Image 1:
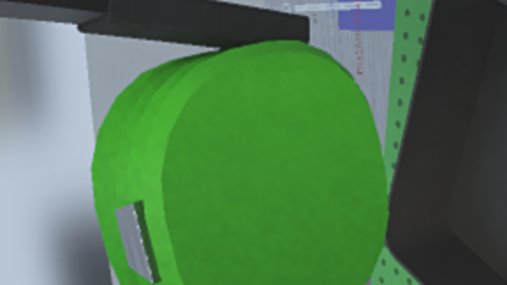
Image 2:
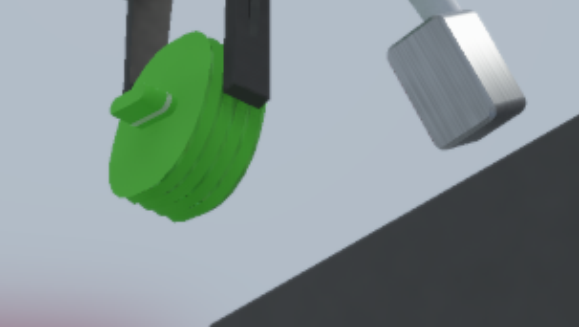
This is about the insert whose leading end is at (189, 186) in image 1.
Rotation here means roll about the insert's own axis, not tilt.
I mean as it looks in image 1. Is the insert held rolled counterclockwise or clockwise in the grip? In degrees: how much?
Counterclockwise, 17°
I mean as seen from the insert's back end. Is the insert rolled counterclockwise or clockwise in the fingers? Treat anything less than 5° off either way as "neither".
Counterclockwise
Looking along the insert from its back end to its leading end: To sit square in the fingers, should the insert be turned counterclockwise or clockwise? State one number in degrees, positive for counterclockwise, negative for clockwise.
-17
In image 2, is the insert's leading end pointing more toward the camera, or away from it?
Toward
